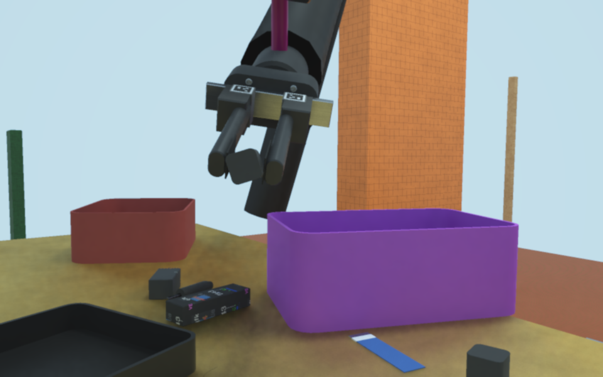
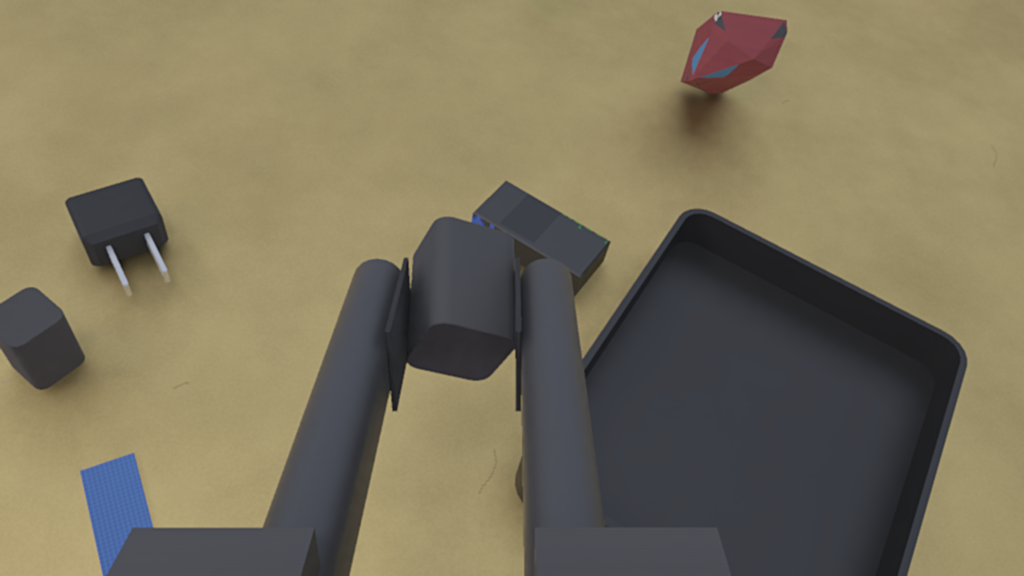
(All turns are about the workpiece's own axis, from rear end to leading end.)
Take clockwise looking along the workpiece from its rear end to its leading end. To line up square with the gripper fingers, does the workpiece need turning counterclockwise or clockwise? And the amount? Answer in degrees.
25.5 degrees counterclockwise
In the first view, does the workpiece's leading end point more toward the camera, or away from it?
Toward
